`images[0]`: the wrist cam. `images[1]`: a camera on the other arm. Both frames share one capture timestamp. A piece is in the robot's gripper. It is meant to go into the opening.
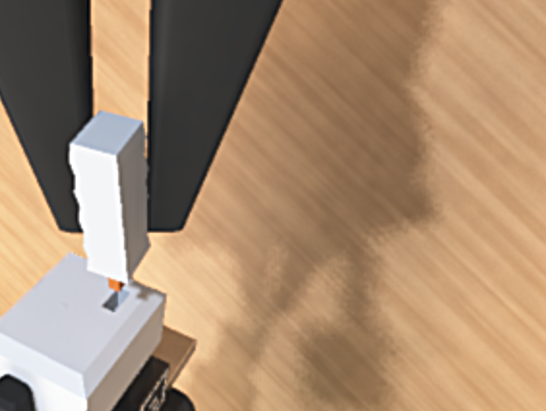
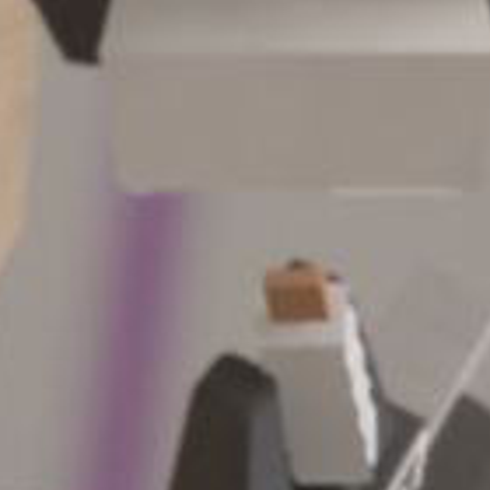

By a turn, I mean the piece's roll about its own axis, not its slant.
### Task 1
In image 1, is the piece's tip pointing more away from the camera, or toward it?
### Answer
Away
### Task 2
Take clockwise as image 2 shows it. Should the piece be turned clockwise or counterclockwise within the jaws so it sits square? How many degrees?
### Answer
27.0 degrees clockwise
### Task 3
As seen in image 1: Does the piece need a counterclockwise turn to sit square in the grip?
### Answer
Yes
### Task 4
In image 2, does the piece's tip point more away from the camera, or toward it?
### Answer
Toward
